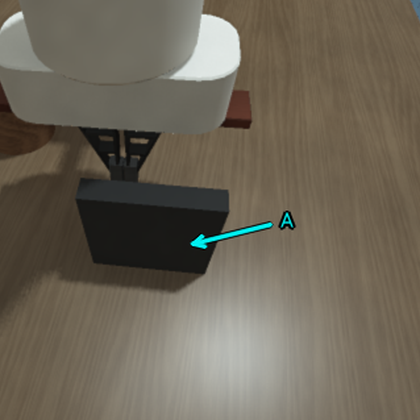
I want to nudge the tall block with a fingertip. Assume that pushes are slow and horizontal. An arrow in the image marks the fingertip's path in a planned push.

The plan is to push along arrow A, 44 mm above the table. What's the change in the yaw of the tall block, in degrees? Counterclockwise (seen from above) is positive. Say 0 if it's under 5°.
-11

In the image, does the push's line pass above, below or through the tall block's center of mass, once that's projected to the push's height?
Below it

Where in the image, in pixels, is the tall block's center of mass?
(150, 232)

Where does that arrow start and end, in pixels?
From (270, 224) to (193, 243)
